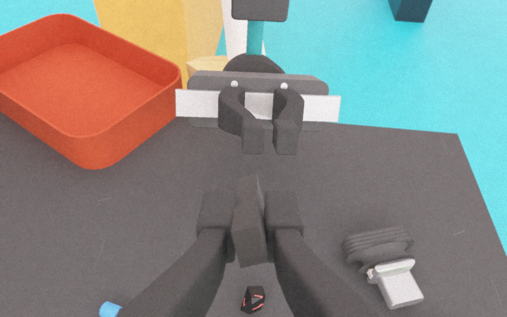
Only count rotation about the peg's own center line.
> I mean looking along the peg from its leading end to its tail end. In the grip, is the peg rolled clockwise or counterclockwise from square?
clockwise
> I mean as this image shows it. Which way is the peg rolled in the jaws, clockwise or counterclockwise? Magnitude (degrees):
counterclockwise, 13.7 degrees
